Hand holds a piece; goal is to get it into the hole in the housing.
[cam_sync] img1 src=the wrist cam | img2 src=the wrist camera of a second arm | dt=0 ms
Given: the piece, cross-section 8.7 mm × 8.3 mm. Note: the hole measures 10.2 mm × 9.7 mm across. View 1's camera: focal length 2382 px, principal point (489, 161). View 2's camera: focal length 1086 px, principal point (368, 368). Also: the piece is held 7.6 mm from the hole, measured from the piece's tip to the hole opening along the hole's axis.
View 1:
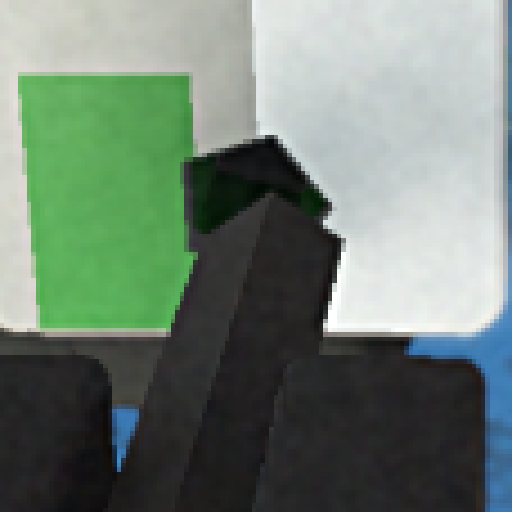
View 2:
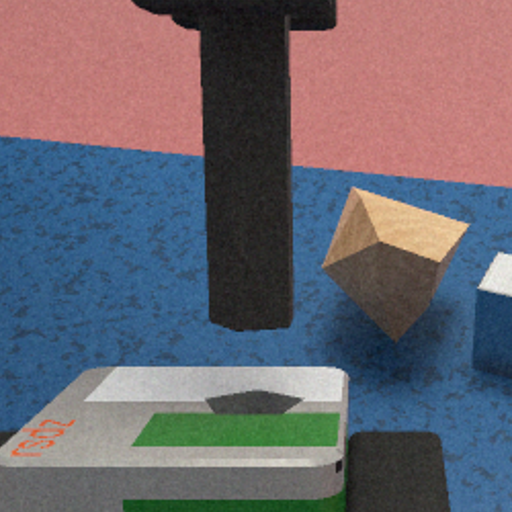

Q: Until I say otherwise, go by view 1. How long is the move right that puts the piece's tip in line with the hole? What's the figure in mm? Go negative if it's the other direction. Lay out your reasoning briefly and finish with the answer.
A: Tip at (275, 258), hole at (251, 207)
Gap along the axis ≈ 7.6 mm
Pushed straight in, it lands at (287, 209)
Its miss has a component of 35.8 px right
Scale that way ≈ 15.65 px/mm
Offset = 35.8 / 15.65 = 2.3 mm
Answer: -2.3
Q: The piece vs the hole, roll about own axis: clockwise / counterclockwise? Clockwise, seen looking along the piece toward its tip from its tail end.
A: Counterclockwise
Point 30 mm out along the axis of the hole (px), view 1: (183, 430)
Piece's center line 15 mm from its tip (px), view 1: (243, 370)
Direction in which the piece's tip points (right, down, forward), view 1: [0.03, -0.37, 0.93]
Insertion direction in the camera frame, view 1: [0.03, -0.37, 0.93]
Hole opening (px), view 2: (252, 402)
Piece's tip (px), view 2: (255, 323)
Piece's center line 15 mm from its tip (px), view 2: (251, 171)
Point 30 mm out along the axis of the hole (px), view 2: (244, 92)
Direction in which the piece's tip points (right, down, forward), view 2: [0.00, 0.97, 0.24]
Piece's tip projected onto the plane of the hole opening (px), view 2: (257, 396)
